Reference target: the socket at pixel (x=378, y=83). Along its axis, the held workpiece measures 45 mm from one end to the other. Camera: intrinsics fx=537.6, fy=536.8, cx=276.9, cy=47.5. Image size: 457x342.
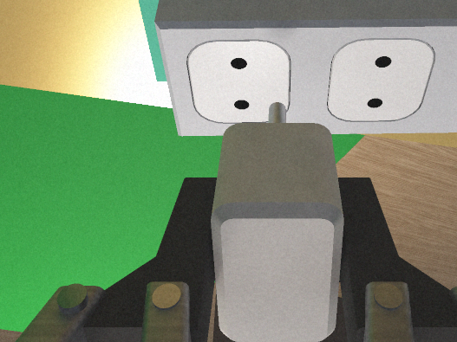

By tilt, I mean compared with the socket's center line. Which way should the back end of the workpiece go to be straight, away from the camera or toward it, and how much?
Away from the camera, 16 degrees.
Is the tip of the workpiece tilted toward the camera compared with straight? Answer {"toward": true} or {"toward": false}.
{"toward": false}
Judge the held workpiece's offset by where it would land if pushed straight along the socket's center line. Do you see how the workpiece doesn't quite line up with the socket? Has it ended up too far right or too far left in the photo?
It's ended up too far left.
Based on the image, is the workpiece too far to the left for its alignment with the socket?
Yes
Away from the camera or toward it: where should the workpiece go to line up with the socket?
Away from it
